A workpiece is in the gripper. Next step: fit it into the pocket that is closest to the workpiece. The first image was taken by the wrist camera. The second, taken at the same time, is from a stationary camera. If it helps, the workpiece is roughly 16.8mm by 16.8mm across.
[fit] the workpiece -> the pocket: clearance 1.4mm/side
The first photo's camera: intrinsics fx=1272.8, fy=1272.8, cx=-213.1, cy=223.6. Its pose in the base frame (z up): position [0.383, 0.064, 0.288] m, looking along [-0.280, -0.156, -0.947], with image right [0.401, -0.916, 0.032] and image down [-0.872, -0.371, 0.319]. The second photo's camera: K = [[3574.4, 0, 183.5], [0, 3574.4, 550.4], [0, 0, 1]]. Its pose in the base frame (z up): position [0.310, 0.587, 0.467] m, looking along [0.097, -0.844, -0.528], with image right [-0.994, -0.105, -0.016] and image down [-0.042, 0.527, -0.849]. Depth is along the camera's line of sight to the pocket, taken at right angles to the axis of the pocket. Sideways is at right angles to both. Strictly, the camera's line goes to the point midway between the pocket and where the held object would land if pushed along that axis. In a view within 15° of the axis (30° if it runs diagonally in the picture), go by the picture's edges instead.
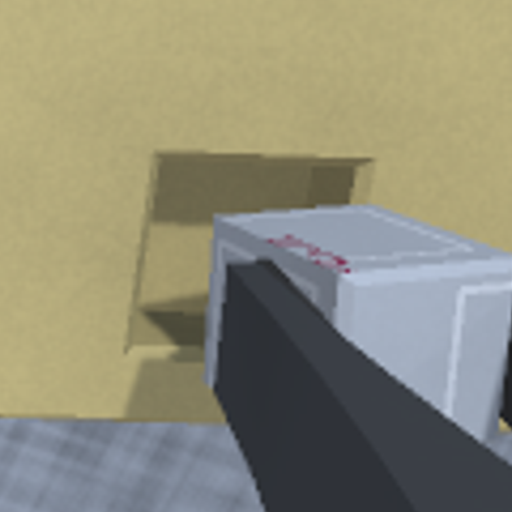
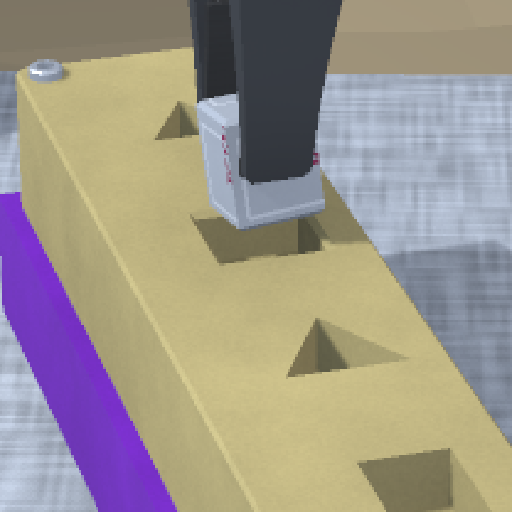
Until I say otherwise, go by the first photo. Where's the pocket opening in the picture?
x=247, y=261
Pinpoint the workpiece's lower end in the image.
x=281, y=290
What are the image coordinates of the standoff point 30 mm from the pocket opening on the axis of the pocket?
x=392, y=396
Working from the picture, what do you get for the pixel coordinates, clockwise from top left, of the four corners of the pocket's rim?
x=163, y=162, x=362, y=170, x=325, y=355, x=136, y=349
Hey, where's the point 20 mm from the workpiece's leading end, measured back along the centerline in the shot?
x=418, y=359
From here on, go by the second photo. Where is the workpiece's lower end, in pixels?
x=267, y=211
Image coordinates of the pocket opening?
x=261, y=230
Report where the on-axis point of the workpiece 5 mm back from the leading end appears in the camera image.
x=264, y=186
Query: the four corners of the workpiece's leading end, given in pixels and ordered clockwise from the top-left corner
x=216, y=210, x=292, y=192, x=319, y=213, x=242, y=231
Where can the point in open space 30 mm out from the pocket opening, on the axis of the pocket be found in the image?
x=260, y=80
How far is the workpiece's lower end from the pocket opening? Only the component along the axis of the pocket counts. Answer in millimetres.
2.0 mm
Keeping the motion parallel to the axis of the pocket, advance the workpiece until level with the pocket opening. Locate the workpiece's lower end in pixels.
x=267, y=221
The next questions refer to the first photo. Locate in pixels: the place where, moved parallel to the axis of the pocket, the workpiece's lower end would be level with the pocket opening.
x=273, y=283
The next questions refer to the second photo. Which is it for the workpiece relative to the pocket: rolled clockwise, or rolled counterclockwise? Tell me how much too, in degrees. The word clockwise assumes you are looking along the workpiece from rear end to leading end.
counterclockwise, 3.6°
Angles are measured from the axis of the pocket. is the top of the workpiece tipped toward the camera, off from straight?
no
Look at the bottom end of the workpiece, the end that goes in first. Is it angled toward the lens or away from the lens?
toward
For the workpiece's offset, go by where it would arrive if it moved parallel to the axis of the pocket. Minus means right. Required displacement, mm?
1.2 mm
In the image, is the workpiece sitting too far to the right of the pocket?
Yes
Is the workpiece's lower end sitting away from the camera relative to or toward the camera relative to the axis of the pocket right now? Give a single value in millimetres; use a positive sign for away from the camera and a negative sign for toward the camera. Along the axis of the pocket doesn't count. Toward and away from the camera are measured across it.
3.5
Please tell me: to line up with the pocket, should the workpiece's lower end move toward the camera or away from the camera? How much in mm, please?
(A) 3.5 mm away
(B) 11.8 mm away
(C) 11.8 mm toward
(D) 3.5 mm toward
D
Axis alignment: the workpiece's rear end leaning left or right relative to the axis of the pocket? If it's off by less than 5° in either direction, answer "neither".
left
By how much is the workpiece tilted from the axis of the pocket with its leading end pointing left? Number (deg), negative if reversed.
-7.1
